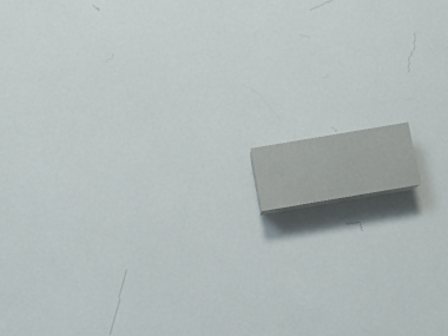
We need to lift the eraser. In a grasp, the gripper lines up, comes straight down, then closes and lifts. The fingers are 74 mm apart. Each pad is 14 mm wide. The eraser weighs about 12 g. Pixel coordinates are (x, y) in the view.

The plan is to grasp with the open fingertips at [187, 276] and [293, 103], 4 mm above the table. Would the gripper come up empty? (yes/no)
yes
